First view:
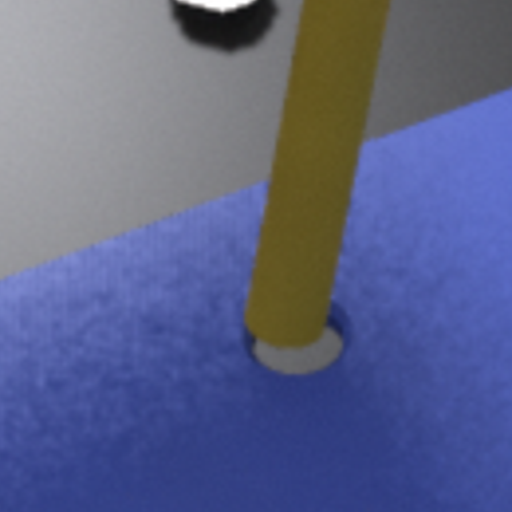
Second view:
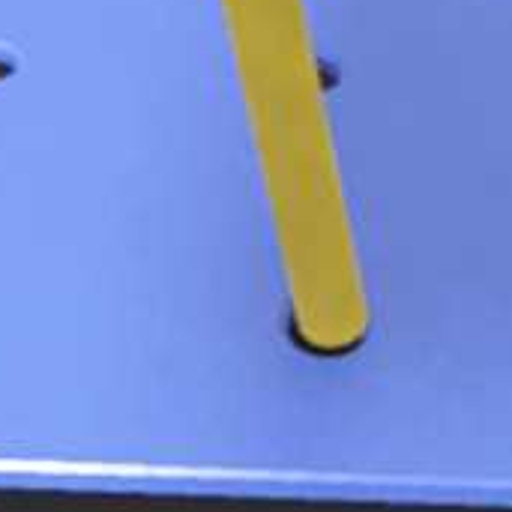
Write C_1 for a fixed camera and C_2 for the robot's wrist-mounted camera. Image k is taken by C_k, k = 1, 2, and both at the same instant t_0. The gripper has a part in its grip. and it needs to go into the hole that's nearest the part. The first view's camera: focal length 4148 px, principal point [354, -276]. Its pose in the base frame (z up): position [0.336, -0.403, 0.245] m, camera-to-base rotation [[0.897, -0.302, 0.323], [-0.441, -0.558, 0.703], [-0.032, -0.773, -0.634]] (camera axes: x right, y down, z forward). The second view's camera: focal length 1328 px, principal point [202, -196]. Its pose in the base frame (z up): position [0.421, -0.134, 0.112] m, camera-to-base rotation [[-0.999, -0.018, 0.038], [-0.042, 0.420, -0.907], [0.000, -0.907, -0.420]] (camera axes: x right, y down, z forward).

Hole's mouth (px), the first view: [297, 333]
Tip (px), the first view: [284, 324]
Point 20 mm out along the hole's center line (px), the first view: [285, 133]
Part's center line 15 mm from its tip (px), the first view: [315, 163]
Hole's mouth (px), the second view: [325, 321]
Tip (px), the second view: [334, 321]
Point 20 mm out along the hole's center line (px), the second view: [334, 131]
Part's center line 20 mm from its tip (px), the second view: [291, 132]
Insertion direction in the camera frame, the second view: [0.00, 0.91, 0.42]
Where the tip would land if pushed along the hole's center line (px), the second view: [333, 327]
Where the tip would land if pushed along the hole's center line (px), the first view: [284, 330]

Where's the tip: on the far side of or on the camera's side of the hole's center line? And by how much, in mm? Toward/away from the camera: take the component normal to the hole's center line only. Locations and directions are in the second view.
0.6 mm to the camera's side

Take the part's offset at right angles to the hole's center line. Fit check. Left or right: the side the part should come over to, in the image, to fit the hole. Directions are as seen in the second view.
Left

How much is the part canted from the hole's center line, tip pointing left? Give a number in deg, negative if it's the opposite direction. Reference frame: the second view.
-12

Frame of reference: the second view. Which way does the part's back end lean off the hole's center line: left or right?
Left
